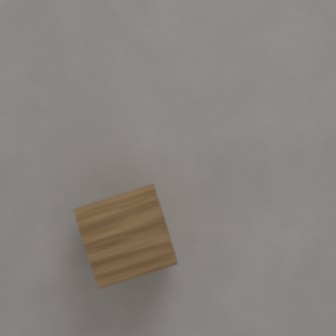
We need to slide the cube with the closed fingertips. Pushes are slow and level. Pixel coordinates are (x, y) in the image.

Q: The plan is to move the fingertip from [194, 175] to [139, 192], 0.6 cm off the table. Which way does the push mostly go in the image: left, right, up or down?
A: left

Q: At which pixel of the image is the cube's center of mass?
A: [127, 232]

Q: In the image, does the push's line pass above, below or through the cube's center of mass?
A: Above it

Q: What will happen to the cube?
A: It slides, and turns counterclockwise by about 25° (seen from above).
